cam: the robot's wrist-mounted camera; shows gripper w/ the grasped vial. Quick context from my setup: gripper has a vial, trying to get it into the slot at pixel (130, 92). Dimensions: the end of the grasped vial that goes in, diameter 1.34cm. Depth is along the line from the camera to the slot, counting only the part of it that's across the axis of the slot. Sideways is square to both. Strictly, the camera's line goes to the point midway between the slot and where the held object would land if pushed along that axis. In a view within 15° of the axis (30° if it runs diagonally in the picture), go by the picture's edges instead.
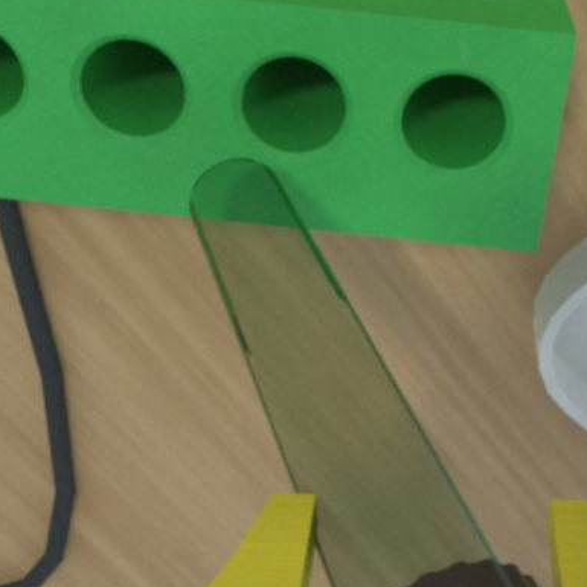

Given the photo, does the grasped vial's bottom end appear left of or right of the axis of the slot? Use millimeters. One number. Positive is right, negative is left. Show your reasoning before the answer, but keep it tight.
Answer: Leading end at (235, 198), slot at (130, 92)
Gap along the axis ≈ 11.6 mm
Pushed straight in, it lands at (249, 161)
Its miss has a component of 137.1 px right
Scale that way ≈ 6.85 px/mm
Offset = 137.1 / 6.85 = 20.0 mm
Answer: 20.0
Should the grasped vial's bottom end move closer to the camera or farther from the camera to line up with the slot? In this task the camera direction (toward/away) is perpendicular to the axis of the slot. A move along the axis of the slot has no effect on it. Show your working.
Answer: Leading end at (235, 198), slot at (130, 92)
Gap along the axis ≈ 11.6 mm
Pushed straight in, it lands at (249, 161)
Its miss has a component of 7.1 px farther from the camera
Scale that way ≈ 5.9 px/mm
Offset = 7.1 / 5.9 = 1.2 mm
Answer: Closer
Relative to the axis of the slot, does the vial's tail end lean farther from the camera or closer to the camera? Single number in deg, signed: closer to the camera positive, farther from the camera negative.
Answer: 12
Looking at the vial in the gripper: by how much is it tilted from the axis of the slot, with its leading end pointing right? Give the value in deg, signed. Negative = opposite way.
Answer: -19
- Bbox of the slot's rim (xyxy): [77, 41, 183, 139]
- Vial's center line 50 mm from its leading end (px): (339, 418)
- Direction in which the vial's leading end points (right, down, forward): [-0.35, -0.42, 0.83]
